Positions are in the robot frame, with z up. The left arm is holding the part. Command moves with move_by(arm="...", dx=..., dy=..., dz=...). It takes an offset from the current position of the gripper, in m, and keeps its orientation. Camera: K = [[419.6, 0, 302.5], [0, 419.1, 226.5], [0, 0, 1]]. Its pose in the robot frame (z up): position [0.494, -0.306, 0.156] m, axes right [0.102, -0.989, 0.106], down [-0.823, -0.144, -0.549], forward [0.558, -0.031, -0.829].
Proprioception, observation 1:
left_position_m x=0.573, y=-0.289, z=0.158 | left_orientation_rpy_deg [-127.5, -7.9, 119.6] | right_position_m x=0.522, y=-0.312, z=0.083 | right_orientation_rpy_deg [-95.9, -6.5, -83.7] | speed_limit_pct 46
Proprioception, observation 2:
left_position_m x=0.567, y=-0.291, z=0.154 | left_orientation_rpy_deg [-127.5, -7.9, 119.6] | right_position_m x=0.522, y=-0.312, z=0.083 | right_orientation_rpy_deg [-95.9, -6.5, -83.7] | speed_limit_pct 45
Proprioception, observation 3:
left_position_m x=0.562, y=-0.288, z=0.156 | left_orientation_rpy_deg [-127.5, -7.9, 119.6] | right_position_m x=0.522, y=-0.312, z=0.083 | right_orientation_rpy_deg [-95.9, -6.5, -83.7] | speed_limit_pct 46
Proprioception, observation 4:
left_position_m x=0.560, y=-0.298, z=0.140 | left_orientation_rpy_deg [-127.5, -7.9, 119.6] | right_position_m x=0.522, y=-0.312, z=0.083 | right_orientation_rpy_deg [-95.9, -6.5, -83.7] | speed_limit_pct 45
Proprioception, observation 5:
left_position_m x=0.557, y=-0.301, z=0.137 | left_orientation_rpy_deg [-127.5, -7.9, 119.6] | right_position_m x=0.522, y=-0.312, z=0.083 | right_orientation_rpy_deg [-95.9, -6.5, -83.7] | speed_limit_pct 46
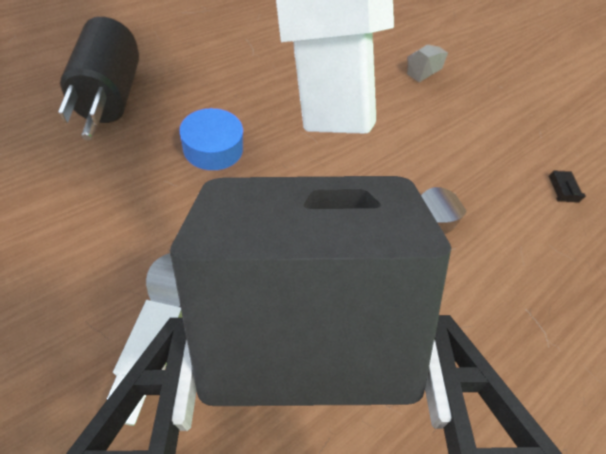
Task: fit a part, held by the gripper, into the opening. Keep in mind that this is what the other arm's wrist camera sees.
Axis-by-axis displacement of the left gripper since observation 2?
x=-0.010, y=-0.010, z=-0.017

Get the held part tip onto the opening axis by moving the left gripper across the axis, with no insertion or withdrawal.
move_by(arm="left", dx=0.000, dy=0.000, dz=0.000)

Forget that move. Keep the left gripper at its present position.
move_by(arm="left", dx=0.000, dy=0.000, dz=0.000)
